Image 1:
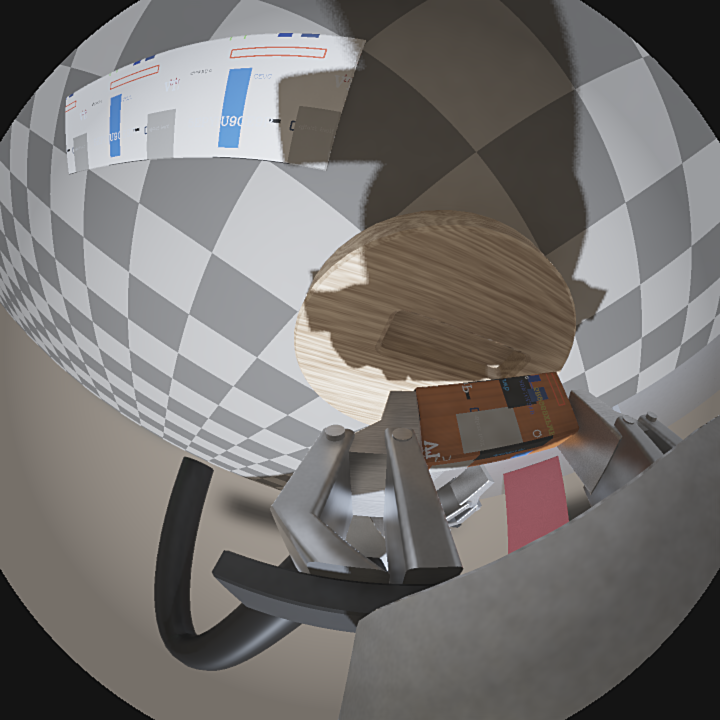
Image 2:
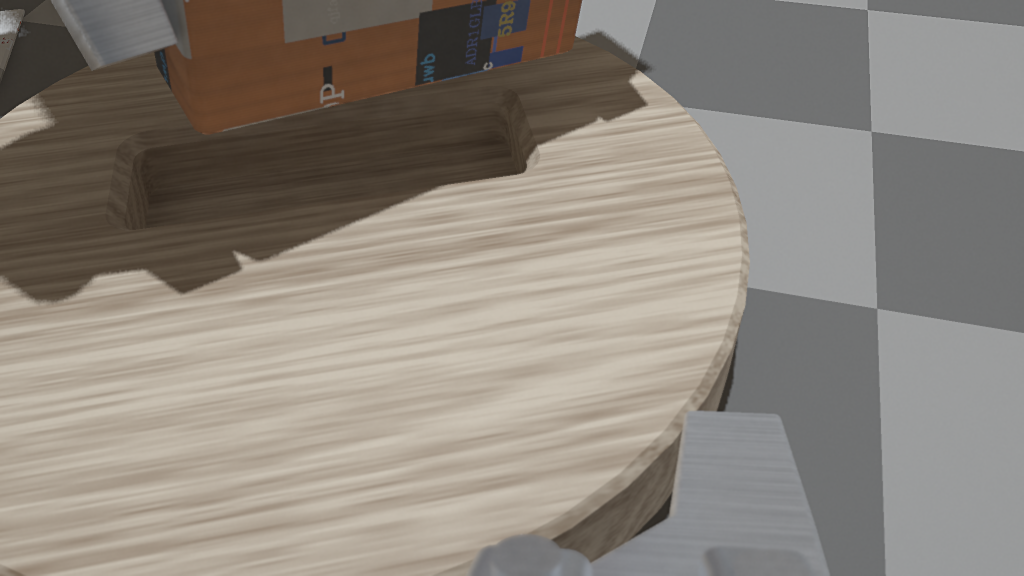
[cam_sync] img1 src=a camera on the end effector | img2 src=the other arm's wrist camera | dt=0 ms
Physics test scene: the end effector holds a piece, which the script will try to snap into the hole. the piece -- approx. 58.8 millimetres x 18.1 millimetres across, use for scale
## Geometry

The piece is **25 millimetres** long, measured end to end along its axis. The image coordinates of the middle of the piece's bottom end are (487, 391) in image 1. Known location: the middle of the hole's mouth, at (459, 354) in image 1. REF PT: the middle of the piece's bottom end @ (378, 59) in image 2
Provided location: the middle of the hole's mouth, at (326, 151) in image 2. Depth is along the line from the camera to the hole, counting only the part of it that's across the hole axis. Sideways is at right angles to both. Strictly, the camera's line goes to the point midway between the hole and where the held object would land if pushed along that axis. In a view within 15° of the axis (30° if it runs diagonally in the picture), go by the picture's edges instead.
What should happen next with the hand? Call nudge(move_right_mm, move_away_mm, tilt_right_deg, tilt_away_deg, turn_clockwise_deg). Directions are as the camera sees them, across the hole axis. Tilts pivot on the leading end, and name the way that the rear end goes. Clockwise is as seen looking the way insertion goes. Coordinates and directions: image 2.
nudge(-10.2, 0.0, -8, 2, 21)
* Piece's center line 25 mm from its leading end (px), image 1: (504, 454)
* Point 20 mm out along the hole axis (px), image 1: (467, 397)
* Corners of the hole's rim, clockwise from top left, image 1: (398, 312), (529, 358), (500, 385), (378, 350)
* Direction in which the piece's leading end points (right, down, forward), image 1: [-0.03, -0.79, 0.62]
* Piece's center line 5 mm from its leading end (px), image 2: (379, 29)
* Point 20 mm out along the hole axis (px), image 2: (301, 37)
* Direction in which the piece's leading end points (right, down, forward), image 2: [-0.13, 0.69, 0.71]
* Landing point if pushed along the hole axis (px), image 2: (390, 142)
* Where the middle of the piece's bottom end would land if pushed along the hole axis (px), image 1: (480, 361)
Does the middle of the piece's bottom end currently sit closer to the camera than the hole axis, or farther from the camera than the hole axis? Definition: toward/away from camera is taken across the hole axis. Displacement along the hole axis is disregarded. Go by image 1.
Farther
